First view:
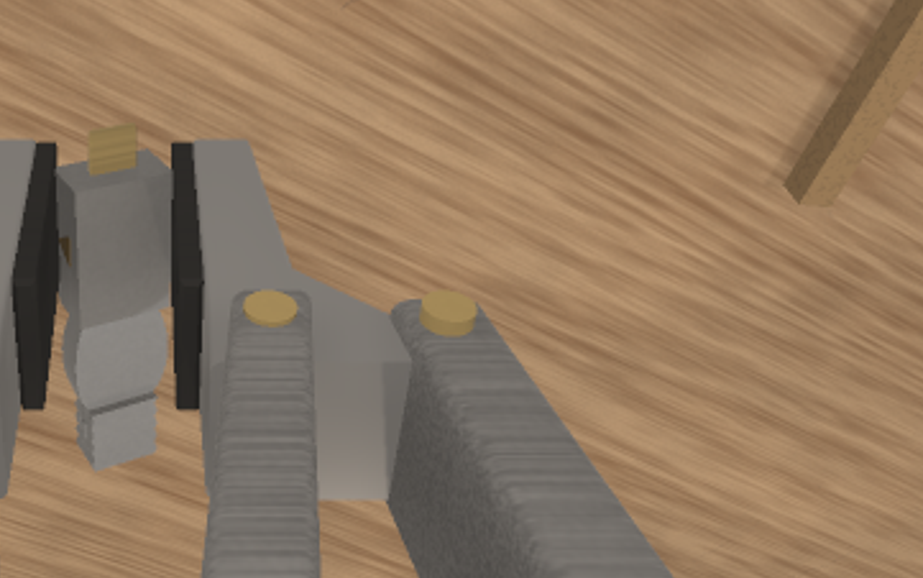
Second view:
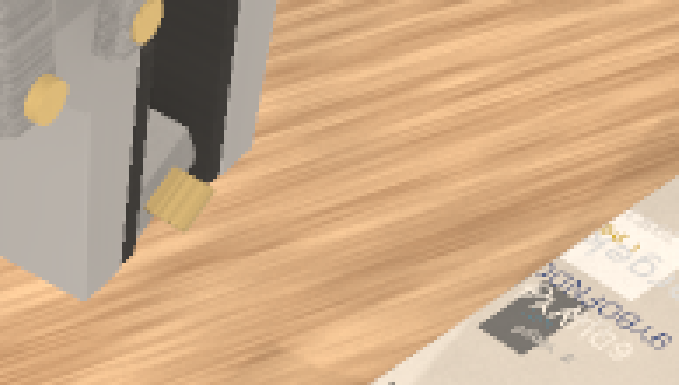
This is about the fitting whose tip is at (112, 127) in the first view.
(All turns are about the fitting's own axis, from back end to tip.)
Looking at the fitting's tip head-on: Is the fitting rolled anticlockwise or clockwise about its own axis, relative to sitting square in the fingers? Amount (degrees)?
25 degrees anticlockwise
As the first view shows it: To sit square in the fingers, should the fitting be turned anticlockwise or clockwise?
clockwise
